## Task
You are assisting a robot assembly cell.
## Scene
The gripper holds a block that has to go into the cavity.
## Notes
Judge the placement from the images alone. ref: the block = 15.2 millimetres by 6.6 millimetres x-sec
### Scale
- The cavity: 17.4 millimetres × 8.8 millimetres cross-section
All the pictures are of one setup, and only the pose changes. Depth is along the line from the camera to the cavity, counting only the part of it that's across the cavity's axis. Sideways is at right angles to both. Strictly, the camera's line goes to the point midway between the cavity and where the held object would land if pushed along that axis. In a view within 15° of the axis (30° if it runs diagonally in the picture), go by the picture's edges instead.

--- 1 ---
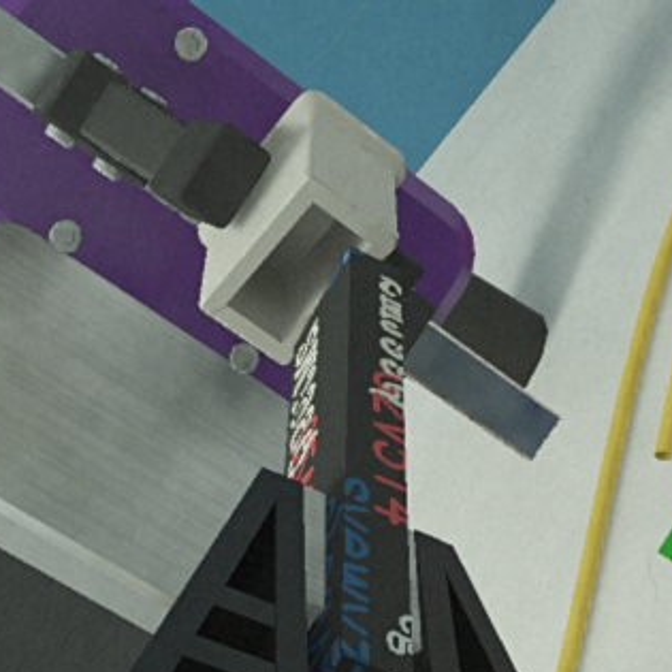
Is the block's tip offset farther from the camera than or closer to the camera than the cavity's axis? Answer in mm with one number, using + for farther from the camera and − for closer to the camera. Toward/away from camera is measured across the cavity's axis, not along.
3

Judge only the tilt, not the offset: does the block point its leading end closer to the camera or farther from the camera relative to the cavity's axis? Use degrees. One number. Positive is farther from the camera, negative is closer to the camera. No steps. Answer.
1

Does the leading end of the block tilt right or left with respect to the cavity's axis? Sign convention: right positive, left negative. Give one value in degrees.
1

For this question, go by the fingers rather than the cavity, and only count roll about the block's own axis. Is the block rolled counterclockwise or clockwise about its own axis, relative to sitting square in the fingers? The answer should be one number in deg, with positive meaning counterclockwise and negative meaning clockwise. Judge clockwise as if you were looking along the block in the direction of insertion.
0

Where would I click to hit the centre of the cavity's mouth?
(297,275)

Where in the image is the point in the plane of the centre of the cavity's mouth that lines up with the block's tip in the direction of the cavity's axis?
(345,295)

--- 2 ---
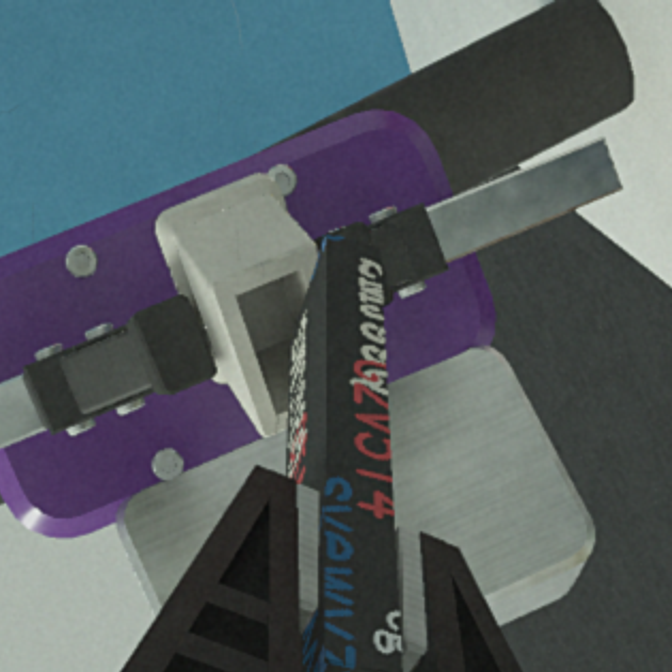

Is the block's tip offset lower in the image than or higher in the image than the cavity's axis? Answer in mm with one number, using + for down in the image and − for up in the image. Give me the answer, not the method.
-7

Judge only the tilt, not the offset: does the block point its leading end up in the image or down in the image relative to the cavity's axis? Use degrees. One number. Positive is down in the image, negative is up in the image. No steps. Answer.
-6

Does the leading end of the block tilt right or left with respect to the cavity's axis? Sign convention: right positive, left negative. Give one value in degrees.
18

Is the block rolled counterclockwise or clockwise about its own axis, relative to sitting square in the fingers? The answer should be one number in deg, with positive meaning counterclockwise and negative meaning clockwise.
10

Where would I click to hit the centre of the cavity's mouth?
(288,343)

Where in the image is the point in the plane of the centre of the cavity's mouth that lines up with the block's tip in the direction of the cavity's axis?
(328,286)

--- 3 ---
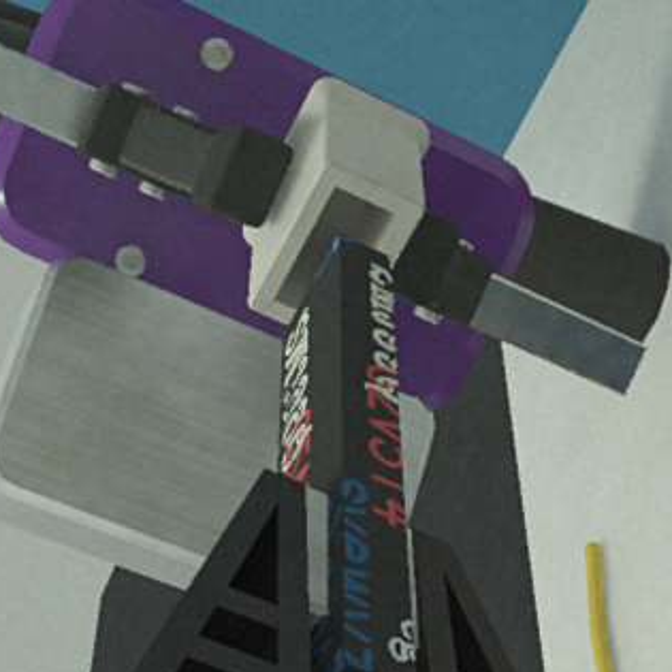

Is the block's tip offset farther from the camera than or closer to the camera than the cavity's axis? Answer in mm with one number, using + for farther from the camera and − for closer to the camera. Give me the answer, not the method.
0

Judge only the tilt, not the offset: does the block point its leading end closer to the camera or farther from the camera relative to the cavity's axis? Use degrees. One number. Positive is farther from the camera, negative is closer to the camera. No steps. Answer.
0

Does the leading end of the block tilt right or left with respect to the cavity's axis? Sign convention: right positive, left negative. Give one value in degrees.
0

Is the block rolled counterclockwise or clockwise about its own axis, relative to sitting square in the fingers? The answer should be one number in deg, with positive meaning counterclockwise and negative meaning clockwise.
0

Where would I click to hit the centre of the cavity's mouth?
(335,258)

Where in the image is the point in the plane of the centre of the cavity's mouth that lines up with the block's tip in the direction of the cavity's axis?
(335,258)

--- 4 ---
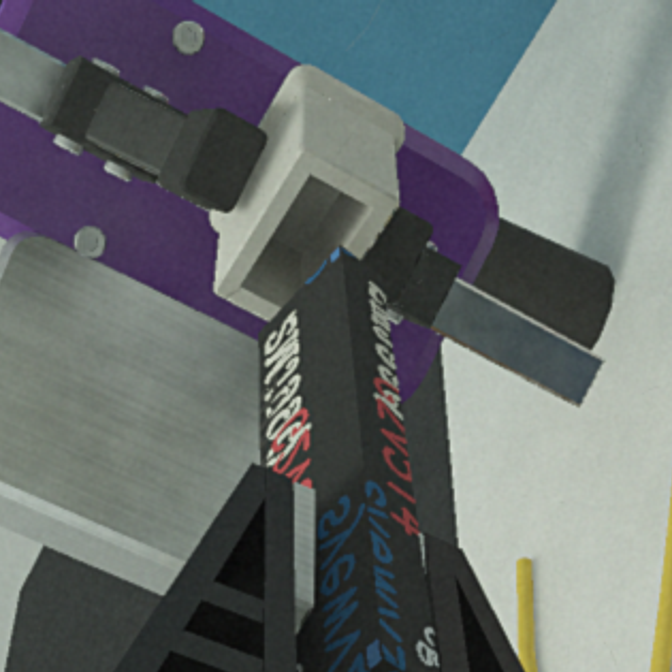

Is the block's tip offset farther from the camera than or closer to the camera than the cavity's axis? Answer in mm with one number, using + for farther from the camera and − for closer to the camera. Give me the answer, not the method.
4

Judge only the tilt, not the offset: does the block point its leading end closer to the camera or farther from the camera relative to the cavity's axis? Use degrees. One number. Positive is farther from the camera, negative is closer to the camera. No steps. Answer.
1

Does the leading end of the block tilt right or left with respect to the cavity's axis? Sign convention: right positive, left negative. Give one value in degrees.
-2

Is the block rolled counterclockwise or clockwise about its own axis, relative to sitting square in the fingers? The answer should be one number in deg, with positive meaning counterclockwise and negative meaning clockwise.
-14

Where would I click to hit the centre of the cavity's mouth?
(305,248)

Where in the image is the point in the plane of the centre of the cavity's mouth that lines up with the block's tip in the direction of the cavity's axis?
(319,277)

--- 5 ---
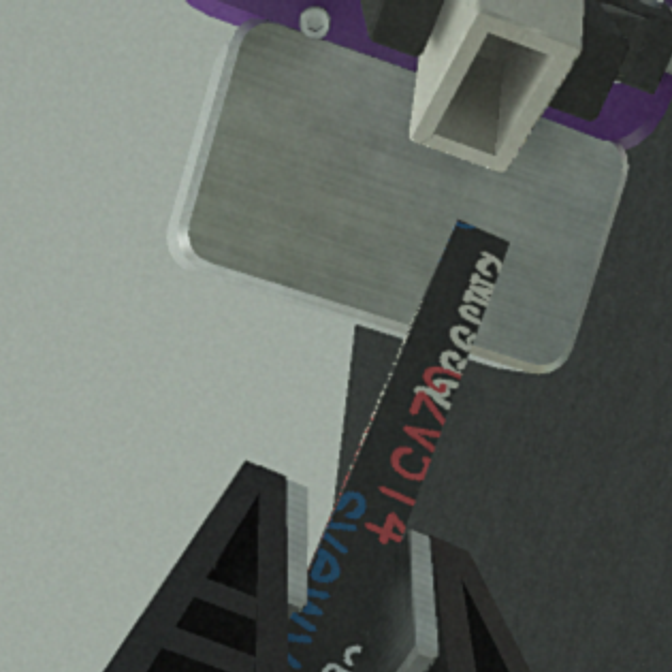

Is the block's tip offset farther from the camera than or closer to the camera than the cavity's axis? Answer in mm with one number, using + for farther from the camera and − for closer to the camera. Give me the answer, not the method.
4

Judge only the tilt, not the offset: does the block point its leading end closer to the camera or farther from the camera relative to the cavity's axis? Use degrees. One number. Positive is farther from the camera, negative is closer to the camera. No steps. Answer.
13

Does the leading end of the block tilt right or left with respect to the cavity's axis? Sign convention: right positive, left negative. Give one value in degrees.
9

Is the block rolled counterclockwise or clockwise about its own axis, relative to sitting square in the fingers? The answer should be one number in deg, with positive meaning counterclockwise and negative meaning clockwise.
9

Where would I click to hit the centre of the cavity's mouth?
(491,96)

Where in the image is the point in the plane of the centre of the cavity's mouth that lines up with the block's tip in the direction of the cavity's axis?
(477,121)

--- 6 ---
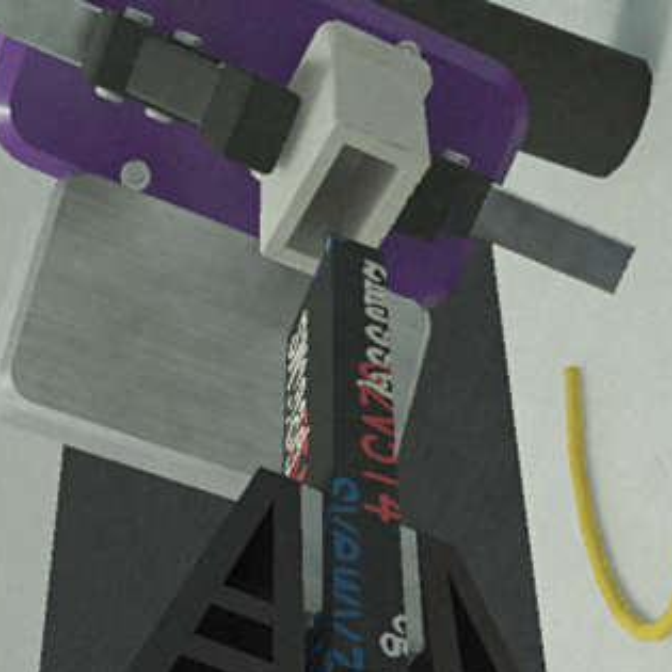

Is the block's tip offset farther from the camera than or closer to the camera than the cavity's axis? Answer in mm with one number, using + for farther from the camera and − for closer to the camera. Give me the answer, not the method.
-2

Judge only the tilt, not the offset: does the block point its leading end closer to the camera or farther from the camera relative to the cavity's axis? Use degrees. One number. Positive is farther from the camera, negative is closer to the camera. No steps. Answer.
8

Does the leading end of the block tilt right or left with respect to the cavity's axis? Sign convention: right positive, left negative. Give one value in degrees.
1

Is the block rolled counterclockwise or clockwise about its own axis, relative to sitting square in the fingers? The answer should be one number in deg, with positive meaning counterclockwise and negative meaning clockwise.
6

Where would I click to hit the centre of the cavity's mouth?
(343,208)

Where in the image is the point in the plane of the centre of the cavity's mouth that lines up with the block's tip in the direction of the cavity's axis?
(330,195)

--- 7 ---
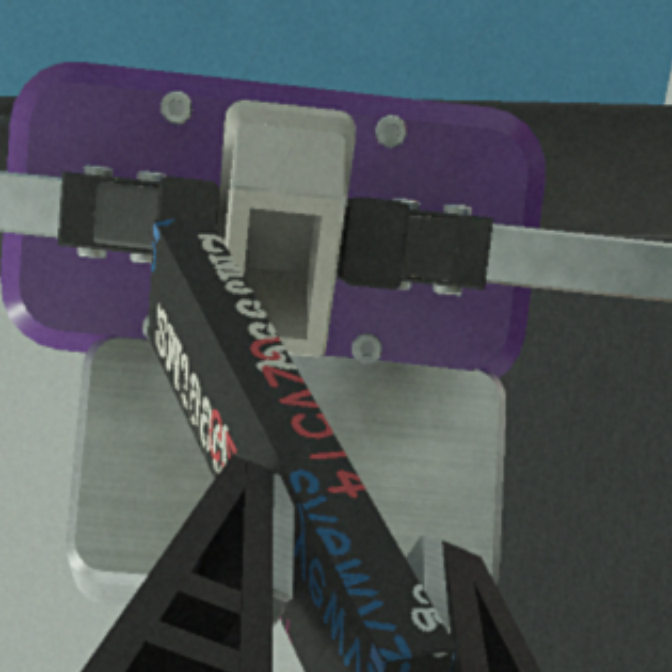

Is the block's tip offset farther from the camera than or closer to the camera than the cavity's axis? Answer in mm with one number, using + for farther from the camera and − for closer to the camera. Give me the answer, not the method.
-4

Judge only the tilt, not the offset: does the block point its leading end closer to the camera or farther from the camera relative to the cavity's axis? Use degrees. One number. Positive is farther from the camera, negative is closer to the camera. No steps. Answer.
-1

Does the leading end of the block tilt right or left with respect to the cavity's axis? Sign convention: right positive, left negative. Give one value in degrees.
-19

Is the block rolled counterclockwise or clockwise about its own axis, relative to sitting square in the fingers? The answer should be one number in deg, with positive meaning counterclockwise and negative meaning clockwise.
21

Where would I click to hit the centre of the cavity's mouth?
(279,275)

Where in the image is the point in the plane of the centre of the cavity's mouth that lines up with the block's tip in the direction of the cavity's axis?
(183,237)

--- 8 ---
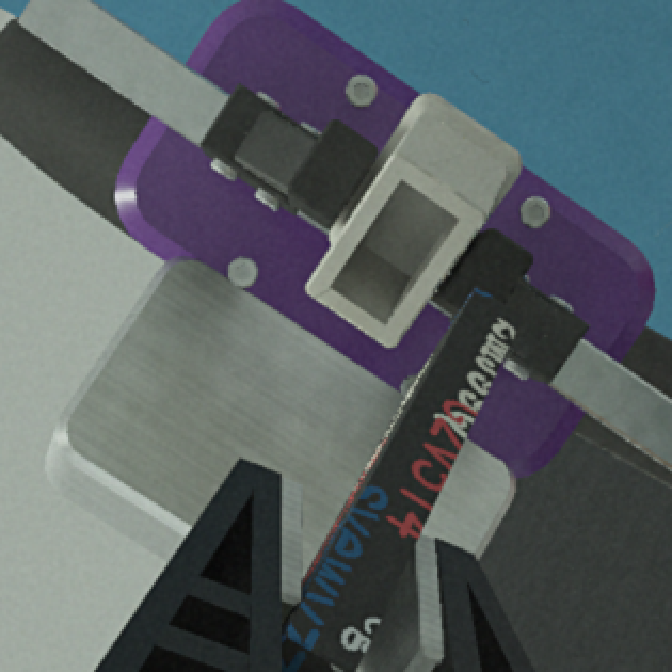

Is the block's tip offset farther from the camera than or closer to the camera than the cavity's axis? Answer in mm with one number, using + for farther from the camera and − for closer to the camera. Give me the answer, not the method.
2

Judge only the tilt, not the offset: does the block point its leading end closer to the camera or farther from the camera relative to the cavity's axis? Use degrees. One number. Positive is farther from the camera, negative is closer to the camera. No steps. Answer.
-2

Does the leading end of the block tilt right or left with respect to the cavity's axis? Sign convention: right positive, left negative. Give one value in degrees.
2

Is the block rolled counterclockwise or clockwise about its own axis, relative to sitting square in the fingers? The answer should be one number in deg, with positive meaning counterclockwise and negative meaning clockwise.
0

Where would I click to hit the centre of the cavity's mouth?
(393,254)

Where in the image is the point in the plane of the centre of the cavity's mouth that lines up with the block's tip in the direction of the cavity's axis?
(480,316)
